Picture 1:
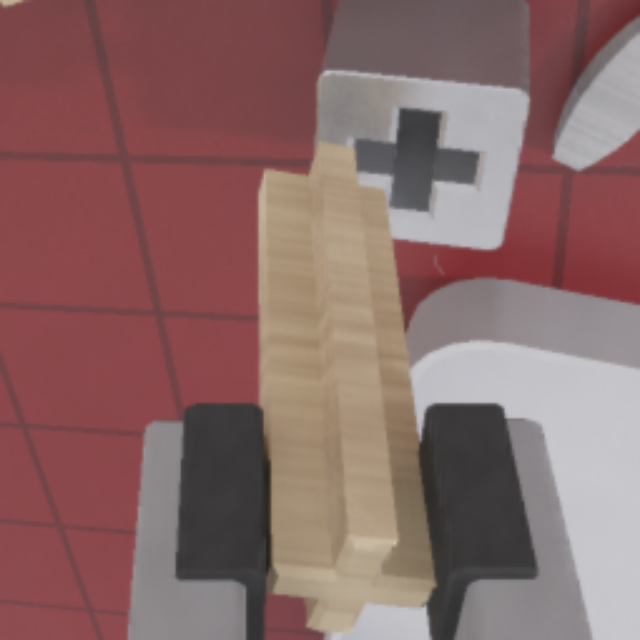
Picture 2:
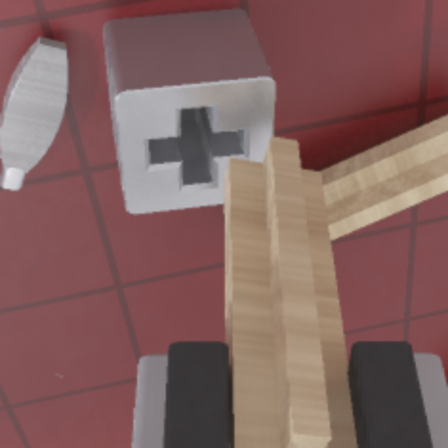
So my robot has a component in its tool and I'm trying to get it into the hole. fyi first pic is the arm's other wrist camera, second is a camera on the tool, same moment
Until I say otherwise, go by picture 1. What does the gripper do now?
Tilt the component's tail end 10.4 deg left, pivoting on its tip. Twist it 11.7 deg counterclockwise, as seen from its tail end. Shift the component 0.0143 m right. Then guide it straight in.

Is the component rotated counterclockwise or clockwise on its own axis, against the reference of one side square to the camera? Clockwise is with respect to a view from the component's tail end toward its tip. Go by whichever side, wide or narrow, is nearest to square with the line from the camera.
Clockwise

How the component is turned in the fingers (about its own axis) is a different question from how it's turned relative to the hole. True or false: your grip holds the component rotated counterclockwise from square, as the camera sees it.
False
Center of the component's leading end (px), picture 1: (321, 188)
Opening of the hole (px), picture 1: (413, 165)
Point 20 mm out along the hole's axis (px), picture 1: (404, 244)
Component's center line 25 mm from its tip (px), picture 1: (329, 298)
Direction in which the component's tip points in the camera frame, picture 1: [-0.01, -0.67, 0.74]
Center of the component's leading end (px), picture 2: (272, 172)
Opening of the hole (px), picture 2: (197, 150)
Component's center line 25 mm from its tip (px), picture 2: (278, 255)
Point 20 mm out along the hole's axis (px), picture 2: (214, 211)
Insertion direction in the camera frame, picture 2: [-0.19, -0.67, 0.72]
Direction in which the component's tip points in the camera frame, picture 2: [-0.01, -0.67, 0.74]
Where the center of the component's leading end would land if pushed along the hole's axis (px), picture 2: (262, 144)
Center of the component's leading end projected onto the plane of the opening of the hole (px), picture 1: (328, 153)

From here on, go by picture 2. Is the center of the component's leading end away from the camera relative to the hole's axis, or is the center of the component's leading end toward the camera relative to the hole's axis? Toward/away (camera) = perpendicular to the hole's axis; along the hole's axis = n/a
Away

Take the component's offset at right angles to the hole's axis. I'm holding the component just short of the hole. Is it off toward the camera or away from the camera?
It's off away from the camera.
